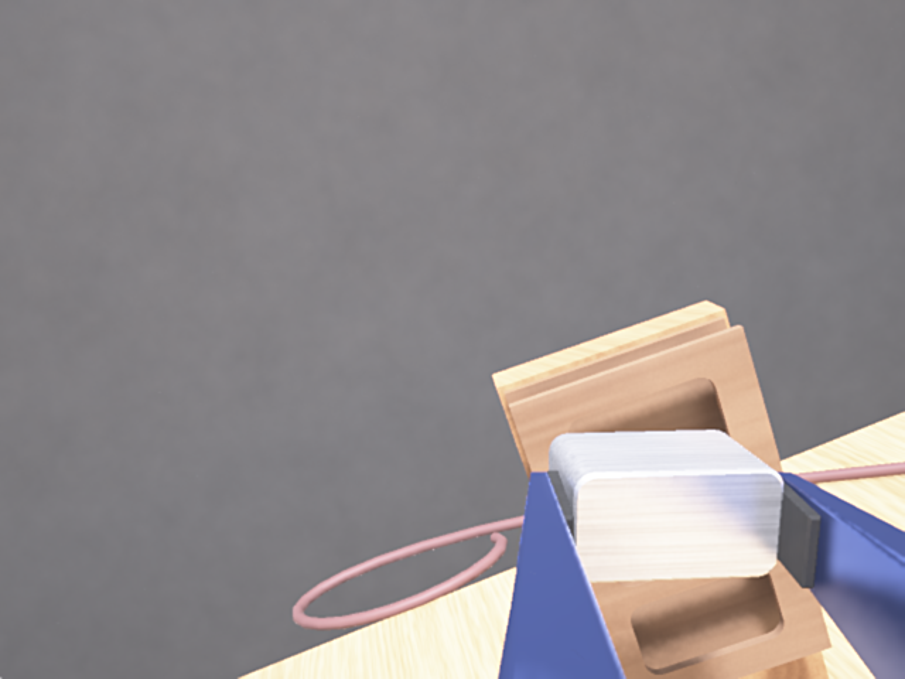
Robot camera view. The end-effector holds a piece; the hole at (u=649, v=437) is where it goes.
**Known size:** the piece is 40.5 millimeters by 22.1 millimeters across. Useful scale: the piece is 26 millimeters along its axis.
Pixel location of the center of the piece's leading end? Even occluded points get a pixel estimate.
[638, 478]
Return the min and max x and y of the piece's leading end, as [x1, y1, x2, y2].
[549, 431, 727, 525]
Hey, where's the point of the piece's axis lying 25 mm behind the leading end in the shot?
[677, 525]
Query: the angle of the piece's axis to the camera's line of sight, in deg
27°
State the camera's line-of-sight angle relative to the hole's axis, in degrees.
24°
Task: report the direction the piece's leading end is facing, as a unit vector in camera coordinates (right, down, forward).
[-0.07, -0.19, 0.98]
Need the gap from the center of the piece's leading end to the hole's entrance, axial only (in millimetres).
40.2 mm
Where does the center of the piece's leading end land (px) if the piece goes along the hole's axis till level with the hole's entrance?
[600, 424]
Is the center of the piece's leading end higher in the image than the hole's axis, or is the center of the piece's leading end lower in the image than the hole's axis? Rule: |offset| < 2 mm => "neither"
higher
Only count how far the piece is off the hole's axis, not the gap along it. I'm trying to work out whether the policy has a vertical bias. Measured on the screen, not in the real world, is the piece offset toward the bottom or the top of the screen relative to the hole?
Top
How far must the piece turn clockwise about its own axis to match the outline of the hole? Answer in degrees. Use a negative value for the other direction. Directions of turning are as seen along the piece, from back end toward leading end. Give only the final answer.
-19
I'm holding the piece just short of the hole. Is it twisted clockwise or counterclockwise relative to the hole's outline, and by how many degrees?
Clockwise, 19 degrees.
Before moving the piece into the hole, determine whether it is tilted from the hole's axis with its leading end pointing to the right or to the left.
left
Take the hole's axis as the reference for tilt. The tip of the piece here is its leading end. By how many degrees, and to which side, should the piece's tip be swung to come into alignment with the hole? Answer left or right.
3 degrees, right
